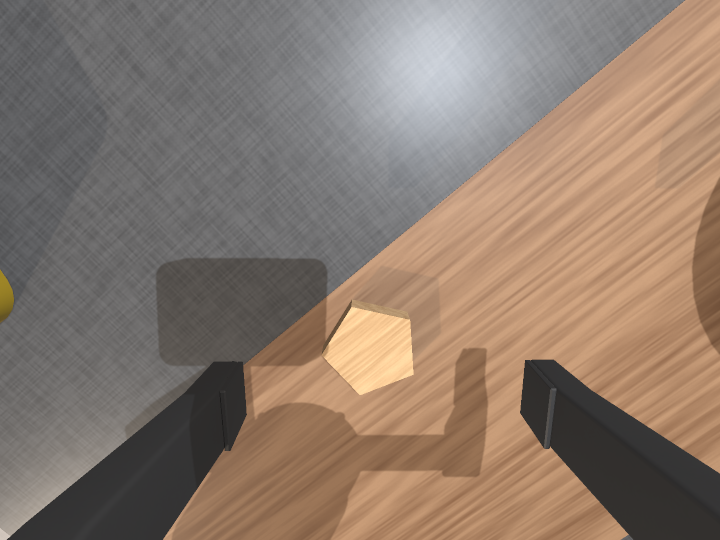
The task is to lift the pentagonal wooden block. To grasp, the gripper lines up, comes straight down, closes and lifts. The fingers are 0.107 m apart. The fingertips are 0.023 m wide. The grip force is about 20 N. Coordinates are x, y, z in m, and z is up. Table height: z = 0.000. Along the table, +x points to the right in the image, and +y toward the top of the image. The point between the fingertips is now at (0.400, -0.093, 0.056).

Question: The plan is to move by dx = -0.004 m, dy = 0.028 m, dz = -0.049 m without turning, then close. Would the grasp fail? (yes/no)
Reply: yes

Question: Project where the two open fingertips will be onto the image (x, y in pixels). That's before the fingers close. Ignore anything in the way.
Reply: (258, 285) and (479, 283)

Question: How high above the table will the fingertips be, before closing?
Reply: 0.008 m
